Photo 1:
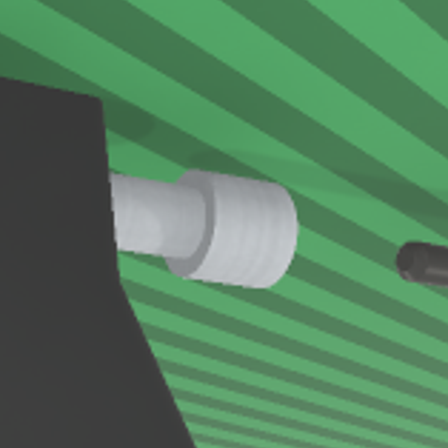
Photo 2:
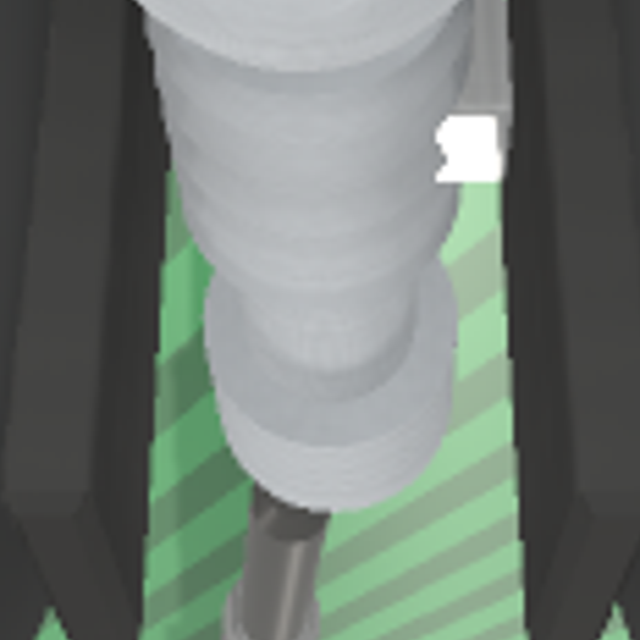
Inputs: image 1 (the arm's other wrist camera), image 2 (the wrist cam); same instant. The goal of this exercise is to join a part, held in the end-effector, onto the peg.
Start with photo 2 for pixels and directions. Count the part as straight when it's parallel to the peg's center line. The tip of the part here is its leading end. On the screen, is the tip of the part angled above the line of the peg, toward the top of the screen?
No

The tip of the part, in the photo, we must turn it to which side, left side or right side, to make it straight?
left

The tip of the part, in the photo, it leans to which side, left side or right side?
right

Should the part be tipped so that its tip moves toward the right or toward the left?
Its tip should move toward the left.

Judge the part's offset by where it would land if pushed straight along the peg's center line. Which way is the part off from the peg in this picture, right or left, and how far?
Right, 1.3 mm

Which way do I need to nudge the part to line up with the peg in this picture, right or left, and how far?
Left, 1.3 mm
